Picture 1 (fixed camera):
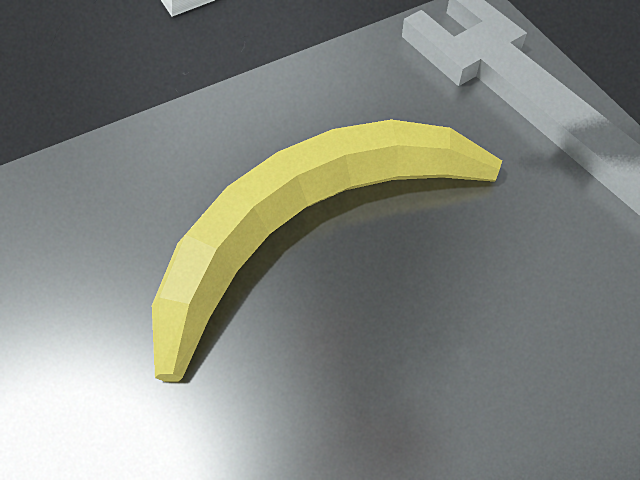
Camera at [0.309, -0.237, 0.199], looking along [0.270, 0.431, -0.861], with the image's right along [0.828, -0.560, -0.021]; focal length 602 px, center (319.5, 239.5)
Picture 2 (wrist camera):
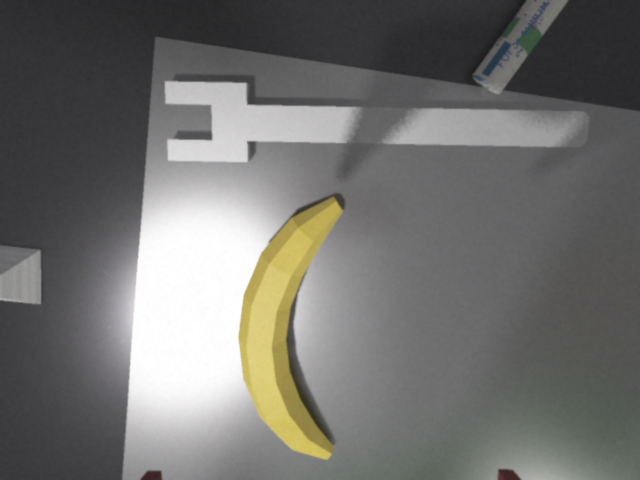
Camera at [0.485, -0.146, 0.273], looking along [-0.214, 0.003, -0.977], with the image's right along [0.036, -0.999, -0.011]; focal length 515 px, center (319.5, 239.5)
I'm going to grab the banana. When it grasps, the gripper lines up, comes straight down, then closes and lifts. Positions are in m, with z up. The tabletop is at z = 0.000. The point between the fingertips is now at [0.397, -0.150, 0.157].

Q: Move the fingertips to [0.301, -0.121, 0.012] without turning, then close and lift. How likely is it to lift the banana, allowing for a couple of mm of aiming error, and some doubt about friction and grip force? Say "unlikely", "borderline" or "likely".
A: unlikely

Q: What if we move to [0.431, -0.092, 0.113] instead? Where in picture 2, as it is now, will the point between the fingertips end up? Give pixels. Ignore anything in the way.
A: [154, 290]

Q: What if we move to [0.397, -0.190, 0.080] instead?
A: [426, 355]

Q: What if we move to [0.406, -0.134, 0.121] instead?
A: [278, 378]

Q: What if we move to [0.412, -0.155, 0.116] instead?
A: [343, 355]
